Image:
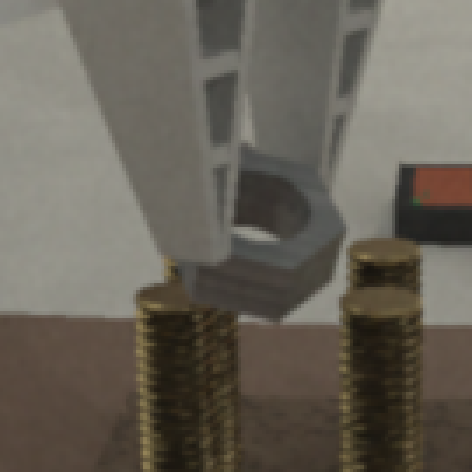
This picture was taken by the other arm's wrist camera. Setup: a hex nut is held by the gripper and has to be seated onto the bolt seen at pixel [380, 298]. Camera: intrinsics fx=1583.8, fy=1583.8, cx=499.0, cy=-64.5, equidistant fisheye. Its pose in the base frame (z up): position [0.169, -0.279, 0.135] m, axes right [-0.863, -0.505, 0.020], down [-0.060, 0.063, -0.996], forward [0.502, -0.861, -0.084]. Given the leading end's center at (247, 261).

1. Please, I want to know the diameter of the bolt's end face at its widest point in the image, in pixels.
83 px

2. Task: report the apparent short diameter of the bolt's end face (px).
26 px

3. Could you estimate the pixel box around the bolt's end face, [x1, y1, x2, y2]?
[339, 285, 422, 311]

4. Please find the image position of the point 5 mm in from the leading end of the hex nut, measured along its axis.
(255, 229)

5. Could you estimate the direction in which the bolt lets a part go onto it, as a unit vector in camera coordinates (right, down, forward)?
[-0.02, 1.00, 0.08]

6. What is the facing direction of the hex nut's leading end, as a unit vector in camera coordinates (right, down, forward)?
[-0.26, 0.81, 0.52]

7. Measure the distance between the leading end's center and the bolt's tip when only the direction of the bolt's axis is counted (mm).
7.3 mm

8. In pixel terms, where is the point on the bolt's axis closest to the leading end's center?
(381, 237)

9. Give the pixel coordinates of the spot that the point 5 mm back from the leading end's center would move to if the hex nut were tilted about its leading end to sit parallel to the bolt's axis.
(247, 216)

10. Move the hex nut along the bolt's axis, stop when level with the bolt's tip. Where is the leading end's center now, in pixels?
(248, 325)

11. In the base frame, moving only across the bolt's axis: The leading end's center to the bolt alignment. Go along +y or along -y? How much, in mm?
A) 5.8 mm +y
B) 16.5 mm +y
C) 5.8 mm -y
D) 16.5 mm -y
D

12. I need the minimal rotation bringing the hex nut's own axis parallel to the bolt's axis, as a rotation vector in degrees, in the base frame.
[16, 26, 0]

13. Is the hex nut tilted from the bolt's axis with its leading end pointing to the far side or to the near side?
far side

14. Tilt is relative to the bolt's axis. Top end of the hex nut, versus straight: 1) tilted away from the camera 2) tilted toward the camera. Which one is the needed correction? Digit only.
1

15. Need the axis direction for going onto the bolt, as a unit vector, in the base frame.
[0.00, 0.00, -1.00]

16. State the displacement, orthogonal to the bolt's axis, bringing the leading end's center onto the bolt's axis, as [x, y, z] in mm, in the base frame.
[-6.0, -16.5, 0.0]

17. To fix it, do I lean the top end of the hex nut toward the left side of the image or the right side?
Left side

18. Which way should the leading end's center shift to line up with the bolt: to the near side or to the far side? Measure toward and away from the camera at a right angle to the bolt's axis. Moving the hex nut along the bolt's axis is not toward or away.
far side

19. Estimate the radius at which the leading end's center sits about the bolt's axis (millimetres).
17.6 mm
